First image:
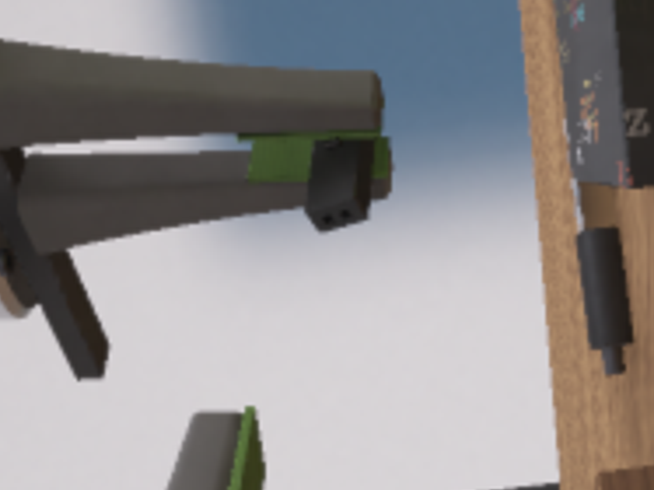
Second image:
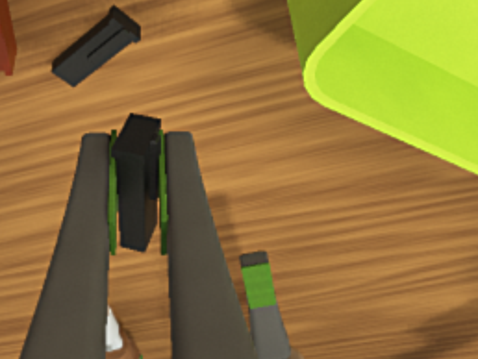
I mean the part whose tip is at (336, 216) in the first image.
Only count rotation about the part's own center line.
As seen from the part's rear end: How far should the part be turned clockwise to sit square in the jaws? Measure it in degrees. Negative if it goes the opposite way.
-19
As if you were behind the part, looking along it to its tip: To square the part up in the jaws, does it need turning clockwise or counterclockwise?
Counterclockwise
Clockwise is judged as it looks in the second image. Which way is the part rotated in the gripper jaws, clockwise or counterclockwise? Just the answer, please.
Clockwise
